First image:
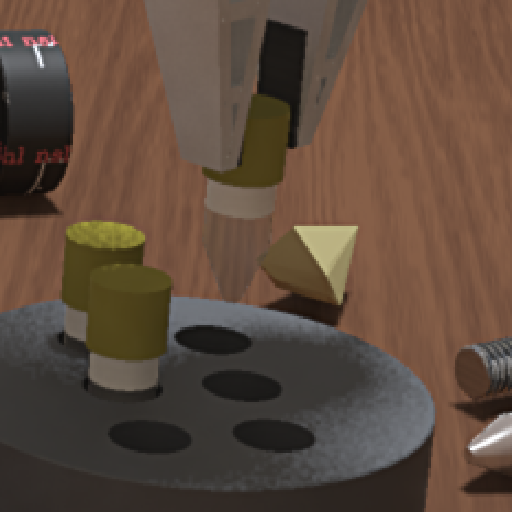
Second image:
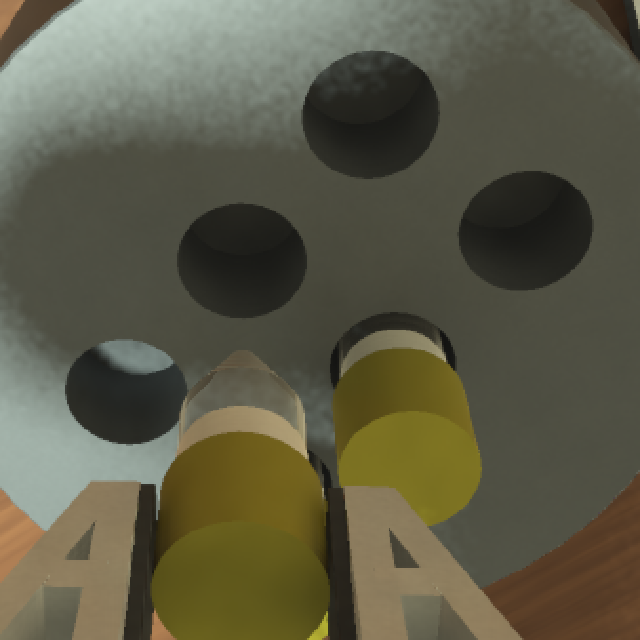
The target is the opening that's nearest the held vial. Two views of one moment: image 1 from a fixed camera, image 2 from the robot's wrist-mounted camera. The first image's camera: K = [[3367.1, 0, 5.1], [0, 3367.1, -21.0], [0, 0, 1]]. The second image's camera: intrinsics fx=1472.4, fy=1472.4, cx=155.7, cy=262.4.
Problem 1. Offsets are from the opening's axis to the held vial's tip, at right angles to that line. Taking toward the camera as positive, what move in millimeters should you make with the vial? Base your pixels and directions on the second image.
4 mm
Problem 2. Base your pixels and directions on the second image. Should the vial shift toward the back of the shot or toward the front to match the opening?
Toward the front
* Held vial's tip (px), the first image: [231, 300]
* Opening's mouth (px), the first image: [242, 385]
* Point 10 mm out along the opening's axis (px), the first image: [246, 337]
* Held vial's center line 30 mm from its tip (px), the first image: [244, 152]
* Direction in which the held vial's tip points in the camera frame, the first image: [-0.07, 0.96, 0.27]
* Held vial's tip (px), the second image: [242, 362]
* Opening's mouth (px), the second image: [241, 262]
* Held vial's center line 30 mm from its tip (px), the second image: [241, 528]
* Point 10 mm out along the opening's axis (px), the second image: [241, 301]
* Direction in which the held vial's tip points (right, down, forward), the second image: [0.06, -0.45, 0.89]
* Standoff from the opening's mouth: 16 mm
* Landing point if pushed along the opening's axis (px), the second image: [243, 293]
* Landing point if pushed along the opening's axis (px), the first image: [223, 379]
